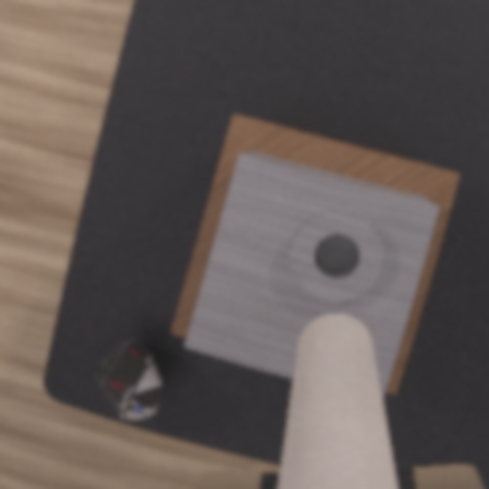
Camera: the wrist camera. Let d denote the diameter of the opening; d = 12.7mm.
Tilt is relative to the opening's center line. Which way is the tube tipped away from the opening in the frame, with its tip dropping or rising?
rising

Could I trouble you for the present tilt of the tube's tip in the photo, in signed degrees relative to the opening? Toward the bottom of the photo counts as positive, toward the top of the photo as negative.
-3°

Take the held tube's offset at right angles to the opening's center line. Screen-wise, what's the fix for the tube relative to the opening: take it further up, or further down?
Take it further up on the screen.
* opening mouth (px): (337, 256)
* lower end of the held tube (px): (335, 348)
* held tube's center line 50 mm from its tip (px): (337, 473)
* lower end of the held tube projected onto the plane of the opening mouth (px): (334, 267)
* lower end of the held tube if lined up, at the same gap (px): (339, 331)
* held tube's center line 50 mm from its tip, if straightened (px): (335, 456)
